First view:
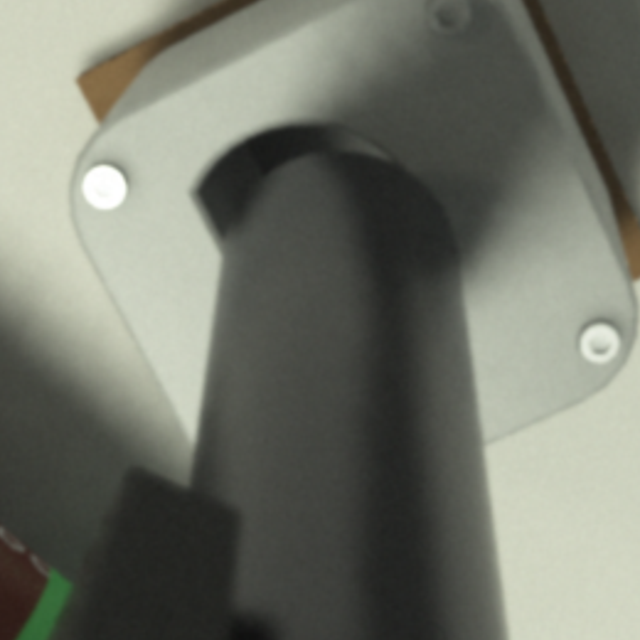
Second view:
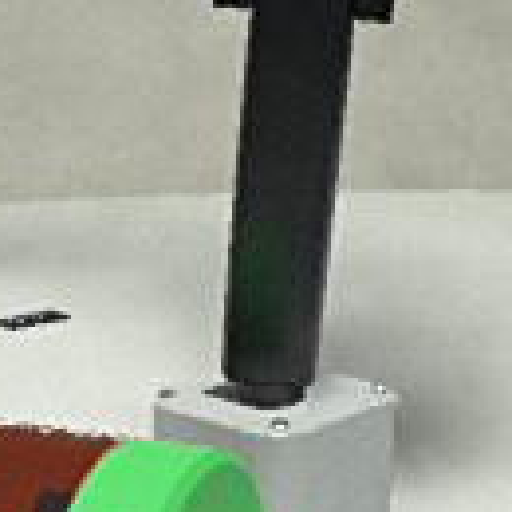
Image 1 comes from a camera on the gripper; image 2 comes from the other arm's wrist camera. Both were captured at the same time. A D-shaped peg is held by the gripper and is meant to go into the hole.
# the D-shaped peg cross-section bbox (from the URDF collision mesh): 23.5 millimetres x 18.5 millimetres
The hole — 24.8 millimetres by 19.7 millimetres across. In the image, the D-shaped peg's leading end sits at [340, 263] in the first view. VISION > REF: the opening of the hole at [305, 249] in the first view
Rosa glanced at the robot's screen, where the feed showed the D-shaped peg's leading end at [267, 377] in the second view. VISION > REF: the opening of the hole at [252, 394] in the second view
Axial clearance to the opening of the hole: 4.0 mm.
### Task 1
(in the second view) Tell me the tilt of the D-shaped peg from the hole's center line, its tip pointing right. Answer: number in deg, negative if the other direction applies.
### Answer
-5
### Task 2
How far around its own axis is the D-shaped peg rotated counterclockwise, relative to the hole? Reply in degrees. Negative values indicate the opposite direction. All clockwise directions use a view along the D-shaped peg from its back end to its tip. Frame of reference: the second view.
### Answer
38
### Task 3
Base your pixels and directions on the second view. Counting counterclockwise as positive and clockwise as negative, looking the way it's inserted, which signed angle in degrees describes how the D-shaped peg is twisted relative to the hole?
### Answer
38°
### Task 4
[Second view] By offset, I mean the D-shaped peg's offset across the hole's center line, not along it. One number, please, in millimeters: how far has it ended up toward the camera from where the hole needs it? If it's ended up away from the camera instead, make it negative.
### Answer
-1.0 mm
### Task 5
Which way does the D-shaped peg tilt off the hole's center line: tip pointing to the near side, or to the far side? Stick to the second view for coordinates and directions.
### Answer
Far side
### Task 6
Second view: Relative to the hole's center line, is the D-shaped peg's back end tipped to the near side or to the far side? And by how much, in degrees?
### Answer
Near side, 4°
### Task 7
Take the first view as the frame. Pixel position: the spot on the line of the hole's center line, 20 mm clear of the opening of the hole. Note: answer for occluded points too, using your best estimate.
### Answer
[291, 301]
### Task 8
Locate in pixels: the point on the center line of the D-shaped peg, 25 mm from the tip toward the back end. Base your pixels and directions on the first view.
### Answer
[339, 358]
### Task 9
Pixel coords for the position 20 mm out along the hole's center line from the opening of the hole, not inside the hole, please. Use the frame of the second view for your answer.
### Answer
[252, 313]
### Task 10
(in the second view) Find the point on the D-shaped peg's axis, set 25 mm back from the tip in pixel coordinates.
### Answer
[276, 278]
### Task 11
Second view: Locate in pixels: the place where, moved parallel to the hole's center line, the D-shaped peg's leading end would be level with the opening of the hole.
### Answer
[267, 392]
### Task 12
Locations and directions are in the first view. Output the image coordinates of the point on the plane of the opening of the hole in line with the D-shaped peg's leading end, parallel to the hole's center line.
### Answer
[342, 253]
